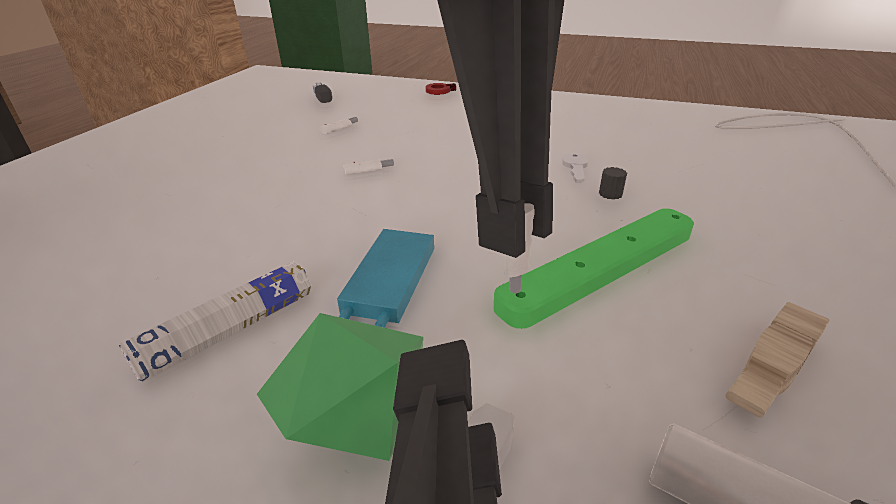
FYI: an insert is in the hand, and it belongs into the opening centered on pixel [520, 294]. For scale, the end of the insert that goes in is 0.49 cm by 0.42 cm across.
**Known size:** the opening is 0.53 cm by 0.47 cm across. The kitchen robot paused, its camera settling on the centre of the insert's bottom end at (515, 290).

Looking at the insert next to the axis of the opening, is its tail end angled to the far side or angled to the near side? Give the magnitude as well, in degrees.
near side, 0.4°

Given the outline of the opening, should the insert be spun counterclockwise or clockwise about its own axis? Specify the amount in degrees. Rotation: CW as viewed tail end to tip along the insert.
Hard to tell from this view: somewhere between 17.0° clockwise and 18.0° counterclockwise. A closer look or another angle would help.

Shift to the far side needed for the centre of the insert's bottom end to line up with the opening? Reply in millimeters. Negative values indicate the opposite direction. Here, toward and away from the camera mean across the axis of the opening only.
27

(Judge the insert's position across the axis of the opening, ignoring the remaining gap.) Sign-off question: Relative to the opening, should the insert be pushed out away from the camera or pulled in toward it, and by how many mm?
Out away from the camera, 27 mm

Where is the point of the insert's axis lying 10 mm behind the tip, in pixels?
(516, 269)

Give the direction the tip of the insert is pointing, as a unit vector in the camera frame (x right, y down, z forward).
[0.02, 0.82, 0.58]

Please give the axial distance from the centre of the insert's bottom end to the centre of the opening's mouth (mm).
24 mm

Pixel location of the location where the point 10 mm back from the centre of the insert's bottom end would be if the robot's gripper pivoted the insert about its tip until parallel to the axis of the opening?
(517, 268)
